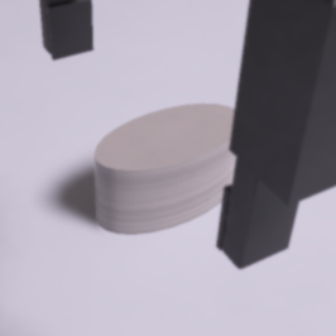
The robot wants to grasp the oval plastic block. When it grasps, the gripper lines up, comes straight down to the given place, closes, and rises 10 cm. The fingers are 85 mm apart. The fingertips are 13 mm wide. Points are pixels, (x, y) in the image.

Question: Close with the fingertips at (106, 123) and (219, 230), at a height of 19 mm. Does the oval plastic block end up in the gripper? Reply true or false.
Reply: true
